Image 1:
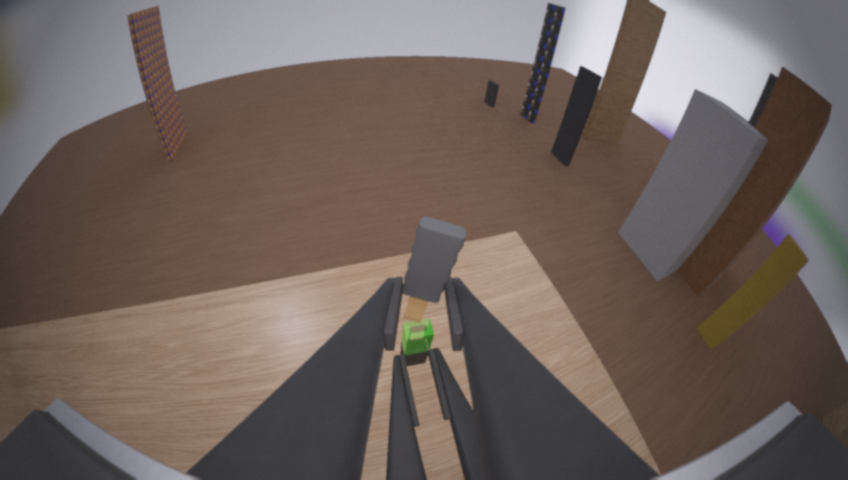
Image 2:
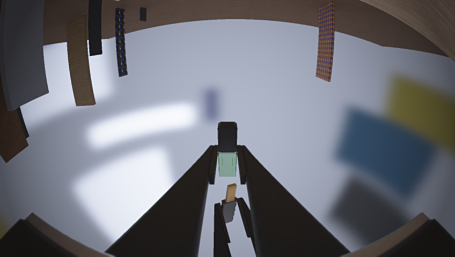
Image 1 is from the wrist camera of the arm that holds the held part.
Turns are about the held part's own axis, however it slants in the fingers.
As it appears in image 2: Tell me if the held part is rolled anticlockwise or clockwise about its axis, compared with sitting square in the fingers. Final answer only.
Anticlockwise
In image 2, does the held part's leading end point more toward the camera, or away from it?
Toward
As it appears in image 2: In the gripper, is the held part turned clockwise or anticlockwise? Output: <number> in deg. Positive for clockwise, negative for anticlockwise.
-12
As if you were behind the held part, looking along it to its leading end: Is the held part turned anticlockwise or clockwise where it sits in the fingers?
Clockwise
